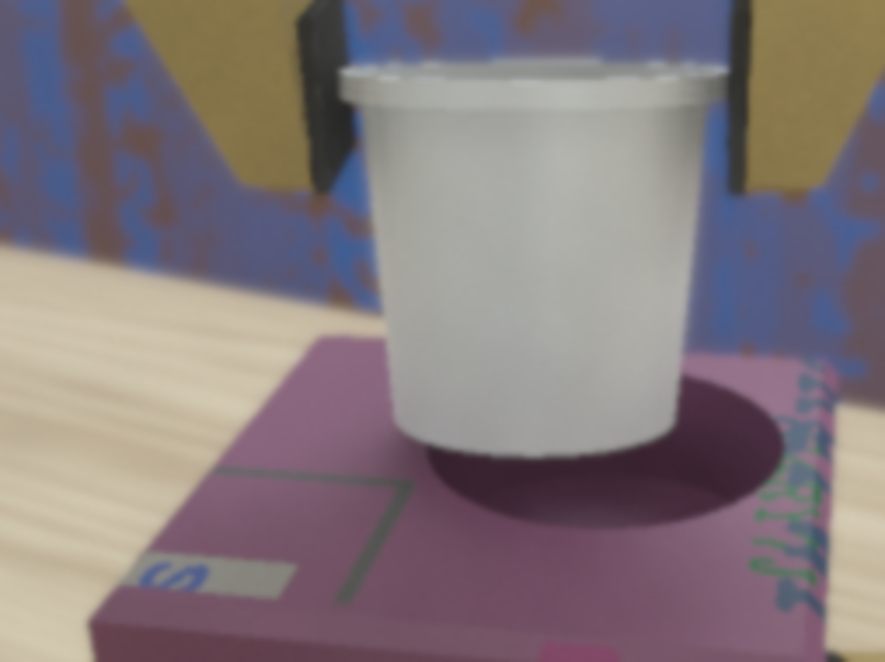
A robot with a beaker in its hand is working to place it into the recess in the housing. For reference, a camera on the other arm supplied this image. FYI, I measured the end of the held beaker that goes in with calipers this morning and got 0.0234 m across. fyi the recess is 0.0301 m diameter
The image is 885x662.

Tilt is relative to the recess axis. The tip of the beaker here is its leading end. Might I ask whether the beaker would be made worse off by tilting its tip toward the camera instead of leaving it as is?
Yes
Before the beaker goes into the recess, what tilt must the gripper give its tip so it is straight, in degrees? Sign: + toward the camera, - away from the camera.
-10.6°
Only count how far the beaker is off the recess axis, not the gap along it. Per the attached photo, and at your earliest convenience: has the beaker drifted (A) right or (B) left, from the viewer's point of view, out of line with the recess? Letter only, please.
B
